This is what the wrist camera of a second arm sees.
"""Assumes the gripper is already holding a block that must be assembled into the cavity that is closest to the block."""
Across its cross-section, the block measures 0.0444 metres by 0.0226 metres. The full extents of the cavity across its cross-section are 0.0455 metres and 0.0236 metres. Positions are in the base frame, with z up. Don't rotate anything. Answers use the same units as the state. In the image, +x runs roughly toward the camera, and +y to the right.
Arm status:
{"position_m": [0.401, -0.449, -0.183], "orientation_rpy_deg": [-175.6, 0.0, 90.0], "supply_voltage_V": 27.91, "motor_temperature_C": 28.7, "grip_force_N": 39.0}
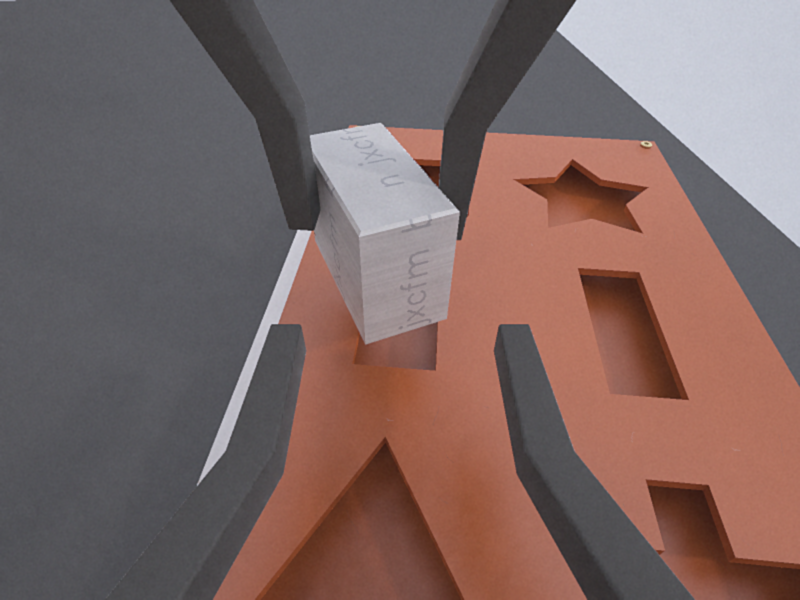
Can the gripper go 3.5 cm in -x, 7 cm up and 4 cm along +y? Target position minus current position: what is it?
[-0.035, 0.040, 0.070]
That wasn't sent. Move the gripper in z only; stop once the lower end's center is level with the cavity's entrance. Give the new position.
[0.401, -0.449, -0.199]
